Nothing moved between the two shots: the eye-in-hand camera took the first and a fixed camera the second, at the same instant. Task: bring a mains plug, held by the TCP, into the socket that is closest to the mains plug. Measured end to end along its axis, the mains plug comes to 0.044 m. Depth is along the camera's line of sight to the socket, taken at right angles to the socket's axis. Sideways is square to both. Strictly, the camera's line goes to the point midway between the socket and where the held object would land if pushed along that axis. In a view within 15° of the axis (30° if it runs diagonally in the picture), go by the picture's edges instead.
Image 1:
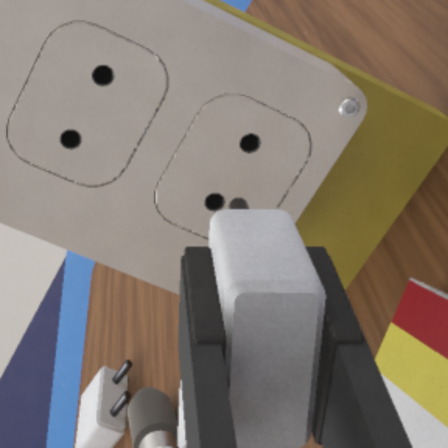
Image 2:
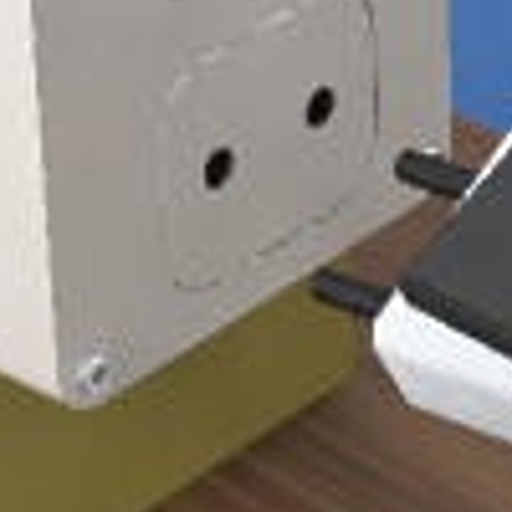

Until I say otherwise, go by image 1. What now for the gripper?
Tilt the mains plug's back end 2° right and 3° away from the camera, pivoting on its tip. Roll it 27° clockwise, as seen from its back end. Move the mains plug 0.005 m right and 0.006 m towards the camera. Then push it straight in.
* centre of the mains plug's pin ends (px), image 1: [236, 241]
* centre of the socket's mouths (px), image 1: [232, 173]
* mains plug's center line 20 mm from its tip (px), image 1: [249, 291]
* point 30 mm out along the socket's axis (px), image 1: [256, 233]
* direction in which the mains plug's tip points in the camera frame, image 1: [0.01, -0.31, 0.95]
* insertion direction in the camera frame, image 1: [-0.04, -0.34, 0.94]
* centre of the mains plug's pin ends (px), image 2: [360, 223]
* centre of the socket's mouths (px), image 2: [270, 137]
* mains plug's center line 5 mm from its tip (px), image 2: [391, 234]
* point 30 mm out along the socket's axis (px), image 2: [452, 214]
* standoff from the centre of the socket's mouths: 0.022 m
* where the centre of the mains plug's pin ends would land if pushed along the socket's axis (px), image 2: [230, 167]
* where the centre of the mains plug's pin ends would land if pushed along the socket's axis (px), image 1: [221, 197]
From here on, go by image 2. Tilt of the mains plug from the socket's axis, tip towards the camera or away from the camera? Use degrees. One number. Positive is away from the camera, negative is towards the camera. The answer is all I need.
2
